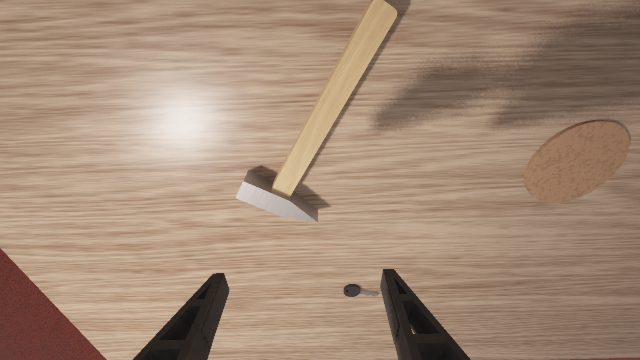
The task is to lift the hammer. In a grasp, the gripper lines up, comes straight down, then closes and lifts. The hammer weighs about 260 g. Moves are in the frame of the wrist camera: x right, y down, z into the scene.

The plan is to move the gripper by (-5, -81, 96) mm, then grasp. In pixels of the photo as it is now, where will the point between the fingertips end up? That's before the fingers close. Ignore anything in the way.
(304, 148)

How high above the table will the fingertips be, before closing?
8 mm

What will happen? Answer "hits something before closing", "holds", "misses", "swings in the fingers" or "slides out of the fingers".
holds

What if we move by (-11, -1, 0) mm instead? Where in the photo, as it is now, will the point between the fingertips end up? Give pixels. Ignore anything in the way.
(283, 277)

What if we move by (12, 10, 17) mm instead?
(325, 285)

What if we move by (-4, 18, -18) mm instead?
(292, 335)

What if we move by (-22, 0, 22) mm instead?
(270, 265)

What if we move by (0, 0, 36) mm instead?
(307, 258)

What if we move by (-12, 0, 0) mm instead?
(281, 279)

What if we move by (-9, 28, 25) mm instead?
(292, 309)
